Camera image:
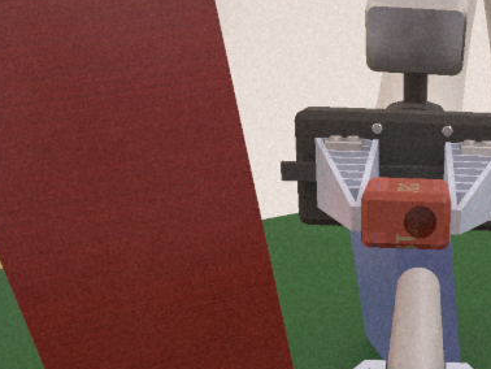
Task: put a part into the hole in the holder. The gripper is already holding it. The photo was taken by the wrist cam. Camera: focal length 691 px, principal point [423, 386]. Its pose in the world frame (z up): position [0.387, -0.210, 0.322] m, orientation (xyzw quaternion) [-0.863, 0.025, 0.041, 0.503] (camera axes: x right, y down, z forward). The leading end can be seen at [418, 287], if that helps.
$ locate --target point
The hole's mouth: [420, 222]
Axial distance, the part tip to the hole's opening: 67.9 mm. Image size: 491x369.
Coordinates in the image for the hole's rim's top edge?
[420, 205]
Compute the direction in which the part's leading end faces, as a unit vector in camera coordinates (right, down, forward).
[0.00, -0.44, 0.90]
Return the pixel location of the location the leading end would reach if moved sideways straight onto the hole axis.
[418, 280]
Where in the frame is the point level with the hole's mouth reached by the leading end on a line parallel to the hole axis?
[420, 227]
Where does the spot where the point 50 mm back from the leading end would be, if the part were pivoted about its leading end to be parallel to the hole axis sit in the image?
[415, 364]
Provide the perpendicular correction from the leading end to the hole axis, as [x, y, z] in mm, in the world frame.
[0.2, 0.1, 1.9]
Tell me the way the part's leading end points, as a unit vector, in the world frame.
[0.00, 1.00, -0.06]
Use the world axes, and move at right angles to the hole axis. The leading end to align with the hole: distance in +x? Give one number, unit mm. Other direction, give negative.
0
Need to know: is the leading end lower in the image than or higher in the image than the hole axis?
lower
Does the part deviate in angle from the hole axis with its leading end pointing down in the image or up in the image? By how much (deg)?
0°
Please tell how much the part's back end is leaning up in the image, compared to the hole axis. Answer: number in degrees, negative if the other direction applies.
0
